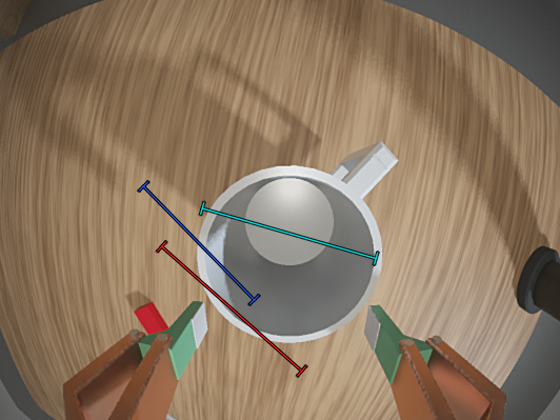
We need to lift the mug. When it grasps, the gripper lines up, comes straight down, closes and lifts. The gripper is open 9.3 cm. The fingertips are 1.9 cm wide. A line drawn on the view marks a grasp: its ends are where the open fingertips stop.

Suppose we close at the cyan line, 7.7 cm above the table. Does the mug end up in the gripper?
Yes.
